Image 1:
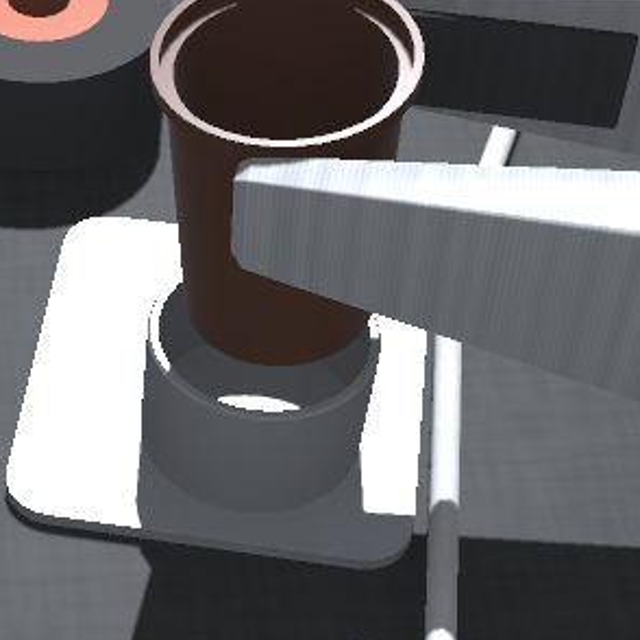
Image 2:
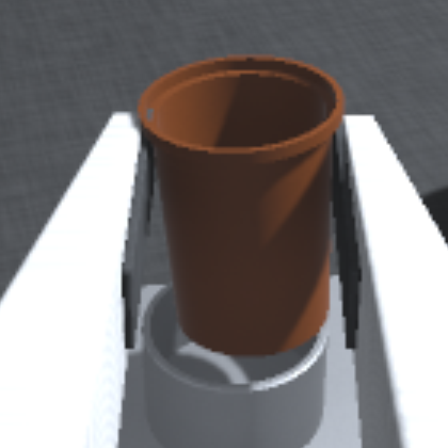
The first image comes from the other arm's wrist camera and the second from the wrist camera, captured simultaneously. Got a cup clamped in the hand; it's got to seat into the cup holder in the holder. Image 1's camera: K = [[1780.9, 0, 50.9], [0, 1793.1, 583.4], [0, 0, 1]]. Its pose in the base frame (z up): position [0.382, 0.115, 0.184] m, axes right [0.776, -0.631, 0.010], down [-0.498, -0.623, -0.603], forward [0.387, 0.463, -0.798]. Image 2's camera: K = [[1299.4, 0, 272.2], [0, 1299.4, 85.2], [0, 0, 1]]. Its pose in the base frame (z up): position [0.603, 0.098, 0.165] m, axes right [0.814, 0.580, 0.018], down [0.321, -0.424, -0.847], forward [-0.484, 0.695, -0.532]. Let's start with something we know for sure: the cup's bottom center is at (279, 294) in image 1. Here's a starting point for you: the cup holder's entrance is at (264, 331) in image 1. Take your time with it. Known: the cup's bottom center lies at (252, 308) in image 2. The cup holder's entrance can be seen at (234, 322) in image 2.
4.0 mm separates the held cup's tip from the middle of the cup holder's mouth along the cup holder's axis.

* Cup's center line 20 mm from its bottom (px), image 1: (282, 175)
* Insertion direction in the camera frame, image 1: [-0.01, 0.60, 0.80]
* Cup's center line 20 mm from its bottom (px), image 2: (246, 202)
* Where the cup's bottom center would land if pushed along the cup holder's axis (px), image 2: (252, 327)
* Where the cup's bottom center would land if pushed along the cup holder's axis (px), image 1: (276, 317)
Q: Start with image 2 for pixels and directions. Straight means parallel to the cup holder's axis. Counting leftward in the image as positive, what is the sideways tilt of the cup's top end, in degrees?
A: 3°
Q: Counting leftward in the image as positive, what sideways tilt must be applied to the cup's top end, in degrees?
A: -3°
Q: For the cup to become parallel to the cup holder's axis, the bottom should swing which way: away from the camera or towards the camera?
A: Away
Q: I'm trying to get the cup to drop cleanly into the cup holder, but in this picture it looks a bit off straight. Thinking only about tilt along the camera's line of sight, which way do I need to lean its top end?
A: Toward the camera
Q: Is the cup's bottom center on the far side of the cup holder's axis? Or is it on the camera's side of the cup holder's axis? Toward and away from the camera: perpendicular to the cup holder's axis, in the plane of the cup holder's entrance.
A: Camera's side
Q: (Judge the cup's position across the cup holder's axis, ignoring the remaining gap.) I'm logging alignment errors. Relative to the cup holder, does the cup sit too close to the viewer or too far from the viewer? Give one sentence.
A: It sits too close to the viewer.
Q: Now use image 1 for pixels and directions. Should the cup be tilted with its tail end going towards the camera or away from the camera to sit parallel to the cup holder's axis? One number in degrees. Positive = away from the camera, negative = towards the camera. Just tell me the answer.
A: 3
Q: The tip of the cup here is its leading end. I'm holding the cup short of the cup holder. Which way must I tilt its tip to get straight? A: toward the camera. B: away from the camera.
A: A
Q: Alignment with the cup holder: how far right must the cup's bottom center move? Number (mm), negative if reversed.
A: -1.2
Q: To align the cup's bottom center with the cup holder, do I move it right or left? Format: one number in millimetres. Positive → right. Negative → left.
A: -1.2
